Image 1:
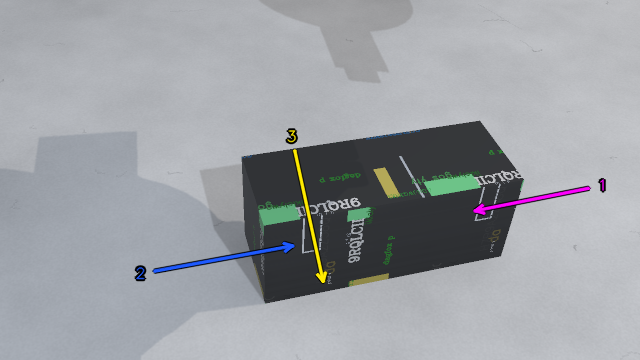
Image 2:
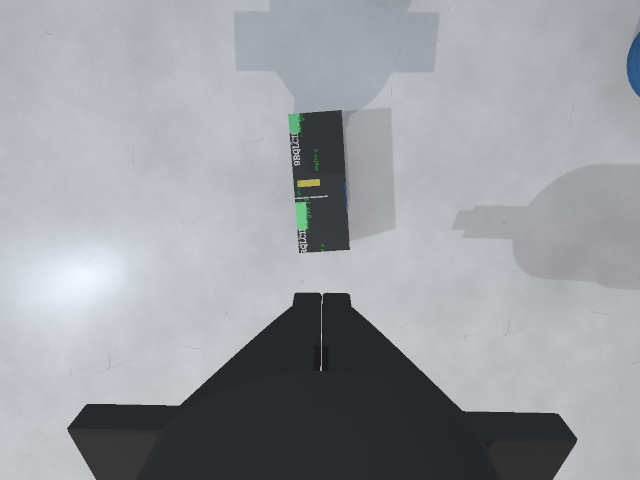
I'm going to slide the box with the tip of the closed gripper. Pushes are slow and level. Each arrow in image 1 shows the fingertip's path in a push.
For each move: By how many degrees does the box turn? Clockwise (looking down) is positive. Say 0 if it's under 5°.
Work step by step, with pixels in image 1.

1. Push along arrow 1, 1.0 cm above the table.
Center of mass: [376, 208]
Path: [588, 188] to [475, 210]
Looking along the push, its line passes 0.4 cm left of the center of mass.
That leaves almost no lever to turn it.
Answer: 0
